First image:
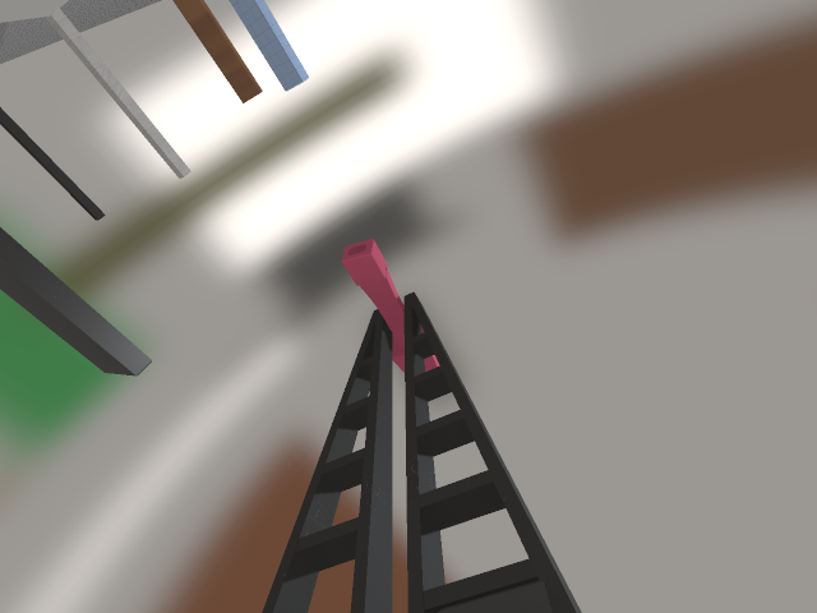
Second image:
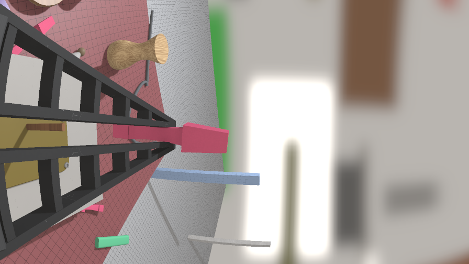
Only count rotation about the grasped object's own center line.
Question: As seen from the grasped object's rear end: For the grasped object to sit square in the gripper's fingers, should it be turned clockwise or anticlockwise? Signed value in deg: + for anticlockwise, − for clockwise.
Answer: -10
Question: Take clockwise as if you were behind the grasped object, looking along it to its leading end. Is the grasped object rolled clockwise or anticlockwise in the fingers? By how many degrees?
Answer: Anticlockwise, 10°
